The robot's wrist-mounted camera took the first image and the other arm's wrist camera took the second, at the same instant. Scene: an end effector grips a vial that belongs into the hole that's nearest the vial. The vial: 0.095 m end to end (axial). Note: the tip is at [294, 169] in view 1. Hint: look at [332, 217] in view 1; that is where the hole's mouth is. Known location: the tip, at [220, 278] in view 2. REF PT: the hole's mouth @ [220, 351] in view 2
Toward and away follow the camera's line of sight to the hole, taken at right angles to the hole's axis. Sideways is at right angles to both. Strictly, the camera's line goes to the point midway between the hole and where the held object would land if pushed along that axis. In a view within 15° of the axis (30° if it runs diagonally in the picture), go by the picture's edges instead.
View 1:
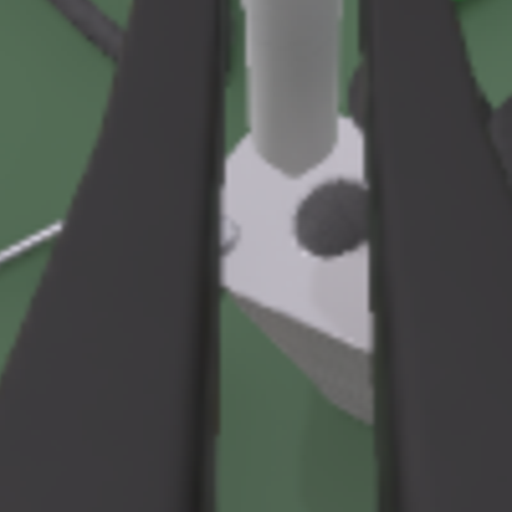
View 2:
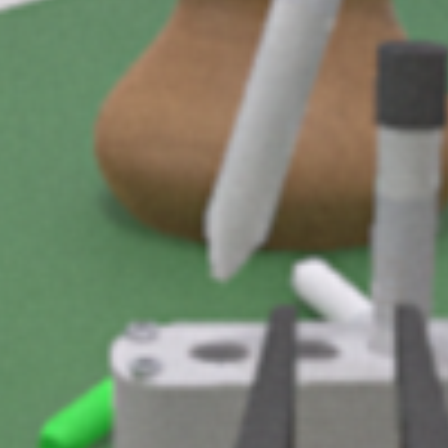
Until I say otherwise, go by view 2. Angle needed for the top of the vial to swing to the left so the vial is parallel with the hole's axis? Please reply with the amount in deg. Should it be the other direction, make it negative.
17

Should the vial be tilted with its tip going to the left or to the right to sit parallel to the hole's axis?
right

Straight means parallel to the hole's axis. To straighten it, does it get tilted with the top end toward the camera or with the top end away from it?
Top toward

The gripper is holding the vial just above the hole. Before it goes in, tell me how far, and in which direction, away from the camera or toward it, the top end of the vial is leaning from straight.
12 degrees, away from the camera
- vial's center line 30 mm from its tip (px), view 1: [293, 37]
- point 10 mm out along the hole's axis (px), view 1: [304, 181]
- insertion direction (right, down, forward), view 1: [0.35, 0.59, 0.72]
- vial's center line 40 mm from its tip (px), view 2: [291, 50]
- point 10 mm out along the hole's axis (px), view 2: [220, 296]
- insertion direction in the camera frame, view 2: [-0.03, 0.93, 0.37]
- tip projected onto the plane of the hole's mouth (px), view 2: [220, 351]
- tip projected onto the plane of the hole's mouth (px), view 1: [332, 217]

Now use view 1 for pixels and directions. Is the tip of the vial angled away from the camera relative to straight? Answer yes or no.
yes

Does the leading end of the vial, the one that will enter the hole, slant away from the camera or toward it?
away
